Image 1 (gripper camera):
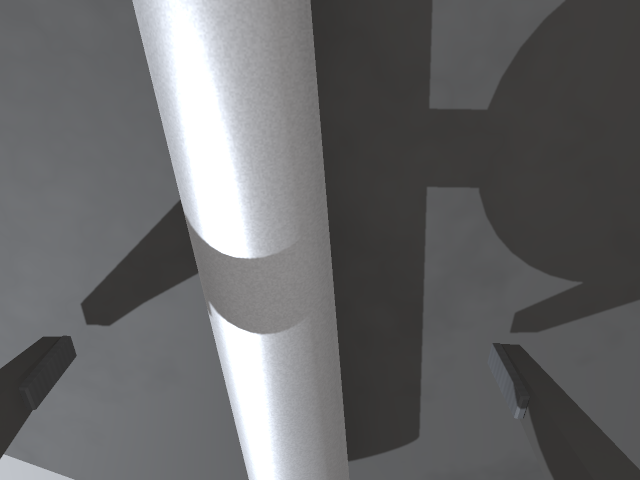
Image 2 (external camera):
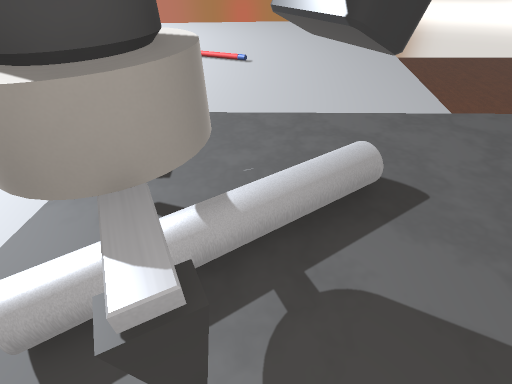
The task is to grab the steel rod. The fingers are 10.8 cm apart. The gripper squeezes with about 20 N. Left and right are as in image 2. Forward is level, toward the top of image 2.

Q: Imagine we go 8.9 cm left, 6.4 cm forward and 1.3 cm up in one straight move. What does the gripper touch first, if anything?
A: The steel rod
